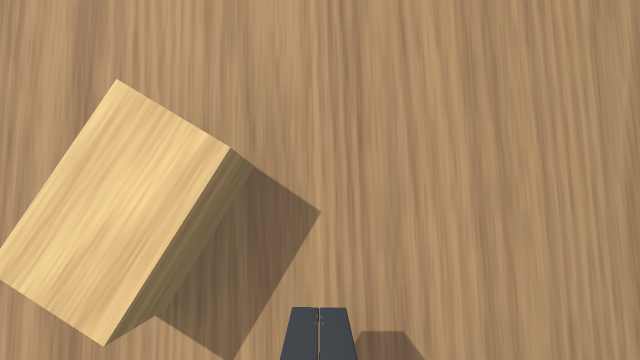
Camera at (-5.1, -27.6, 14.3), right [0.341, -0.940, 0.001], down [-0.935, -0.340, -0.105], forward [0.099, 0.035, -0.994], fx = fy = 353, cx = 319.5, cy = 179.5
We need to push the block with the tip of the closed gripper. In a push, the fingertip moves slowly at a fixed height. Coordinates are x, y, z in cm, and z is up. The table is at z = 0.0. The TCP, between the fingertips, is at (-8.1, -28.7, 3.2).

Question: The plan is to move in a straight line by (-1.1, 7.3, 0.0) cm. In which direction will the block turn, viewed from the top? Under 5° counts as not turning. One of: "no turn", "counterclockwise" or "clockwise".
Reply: clockwise

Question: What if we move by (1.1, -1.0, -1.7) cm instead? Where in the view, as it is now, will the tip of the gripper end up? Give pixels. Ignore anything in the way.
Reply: (355, 288)
